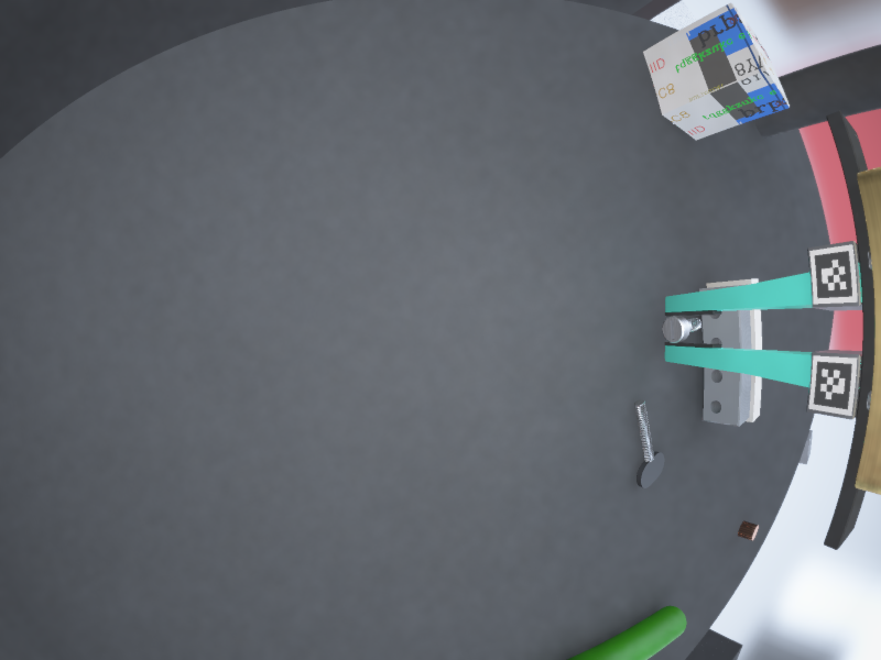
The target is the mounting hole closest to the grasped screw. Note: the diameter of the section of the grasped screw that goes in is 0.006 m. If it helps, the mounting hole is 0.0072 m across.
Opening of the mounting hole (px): (714, 312)
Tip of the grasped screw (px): (696, 323)
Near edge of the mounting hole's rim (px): (720, 310)
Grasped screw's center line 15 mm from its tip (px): (681, 327)
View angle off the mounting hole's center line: 24 deg
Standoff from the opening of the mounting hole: 24.4 mm
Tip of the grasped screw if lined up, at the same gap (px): (695, 316)
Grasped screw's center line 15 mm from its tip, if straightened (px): (681, 327)
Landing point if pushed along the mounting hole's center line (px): (715, 318)
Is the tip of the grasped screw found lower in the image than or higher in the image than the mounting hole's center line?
Lower
